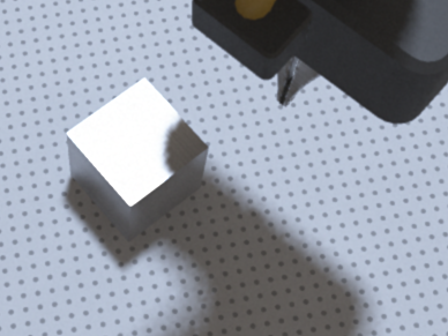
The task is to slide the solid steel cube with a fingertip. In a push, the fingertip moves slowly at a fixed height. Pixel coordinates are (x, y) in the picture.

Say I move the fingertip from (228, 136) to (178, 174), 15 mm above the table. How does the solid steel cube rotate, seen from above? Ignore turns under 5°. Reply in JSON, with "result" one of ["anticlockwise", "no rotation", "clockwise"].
{"result": "clockwise"}

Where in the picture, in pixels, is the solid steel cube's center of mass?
(136, 161)

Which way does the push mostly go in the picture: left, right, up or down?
left
